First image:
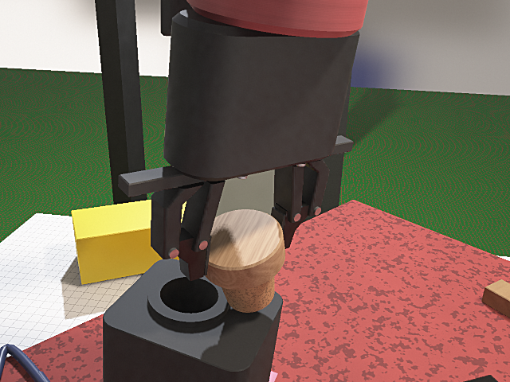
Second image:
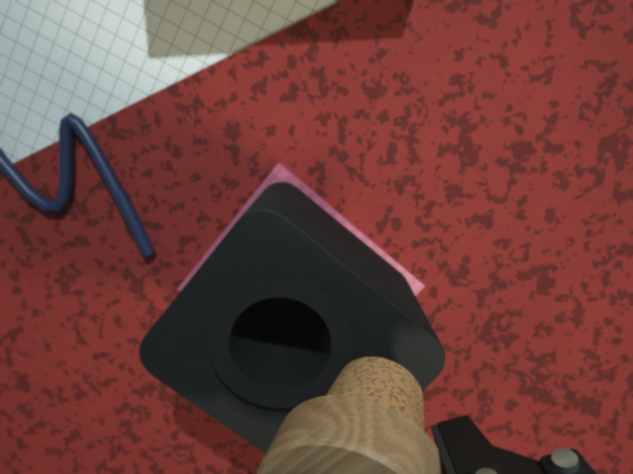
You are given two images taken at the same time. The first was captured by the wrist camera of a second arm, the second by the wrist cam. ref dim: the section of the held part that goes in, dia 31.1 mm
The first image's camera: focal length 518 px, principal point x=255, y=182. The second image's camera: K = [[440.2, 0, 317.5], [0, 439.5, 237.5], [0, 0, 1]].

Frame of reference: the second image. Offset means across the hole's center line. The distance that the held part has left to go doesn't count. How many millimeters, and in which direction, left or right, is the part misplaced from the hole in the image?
29.9 mm, right

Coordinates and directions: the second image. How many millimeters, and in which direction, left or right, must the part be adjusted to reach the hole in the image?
29.9 mm, left

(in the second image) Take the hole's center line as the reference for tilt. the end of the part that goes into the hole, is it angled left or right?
right

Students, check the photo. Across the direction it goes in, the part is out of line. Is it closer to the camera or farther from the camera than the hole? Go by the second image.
Farther

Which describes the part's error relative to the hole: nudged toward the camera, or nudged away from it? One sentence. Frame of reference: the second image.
It's nudged away from the camera.

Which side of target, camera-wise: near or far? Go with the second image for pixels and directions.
Far.

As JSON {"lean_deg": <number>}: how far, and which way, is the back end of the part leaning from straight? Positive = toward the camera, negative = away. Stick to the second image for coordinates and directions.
{"lean_deg": -6.0}
